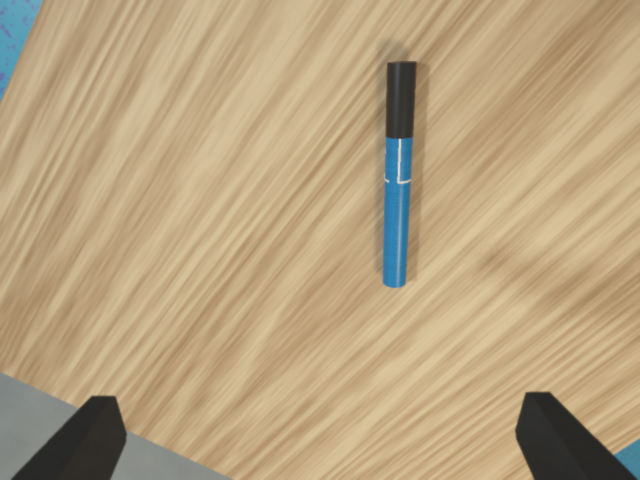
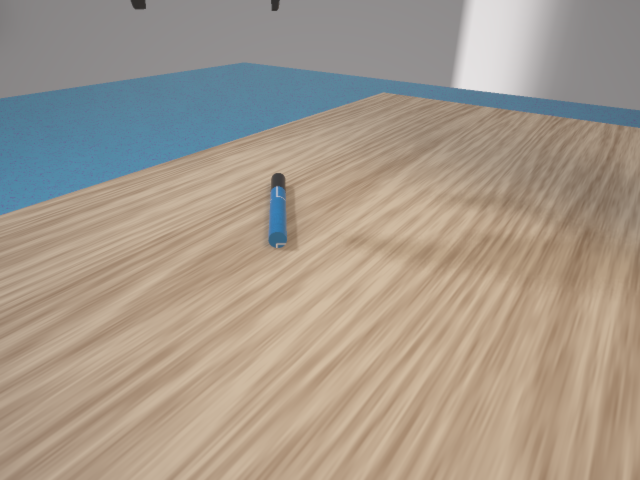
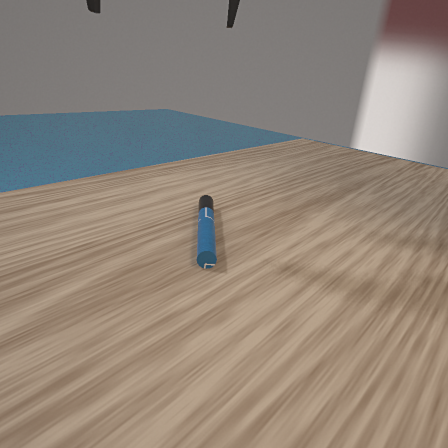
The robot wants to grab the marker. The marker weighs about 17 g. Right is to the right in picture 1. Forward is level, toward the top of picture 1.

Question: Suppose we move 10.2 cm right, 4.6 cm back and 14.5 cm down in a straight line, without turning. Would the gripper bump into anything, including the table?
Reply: No
